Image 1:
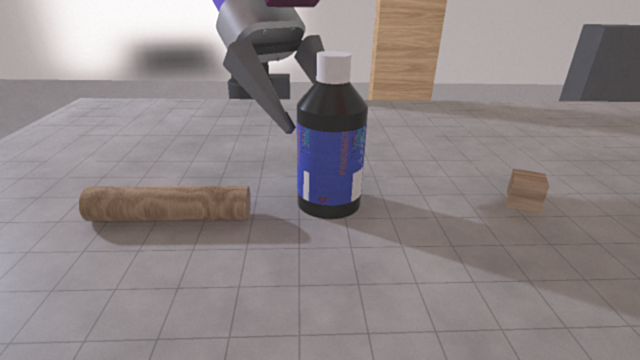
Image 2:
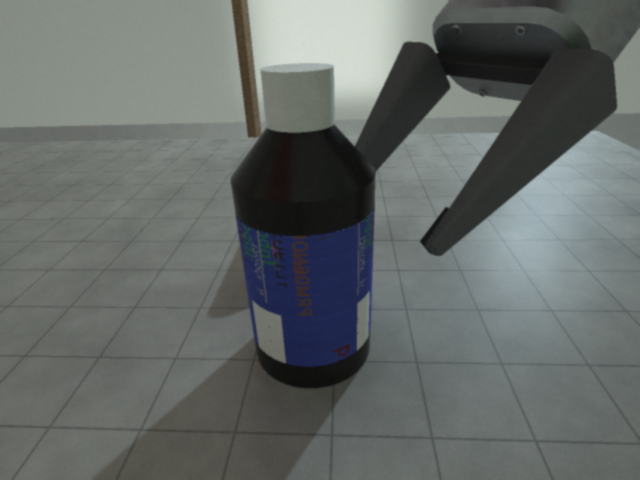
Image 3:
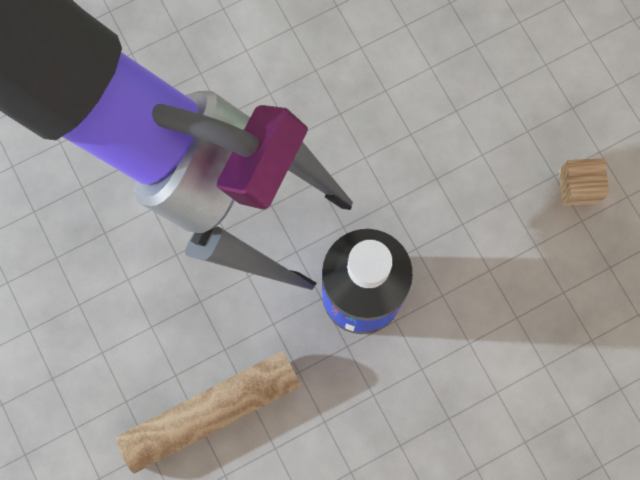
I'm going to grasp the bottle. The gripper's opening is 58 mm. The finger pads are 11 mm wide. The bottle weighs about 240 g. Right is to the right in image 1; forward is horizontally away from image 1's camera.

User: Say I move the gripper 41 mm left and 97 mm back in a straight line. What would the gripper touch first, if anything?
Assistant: The bottle
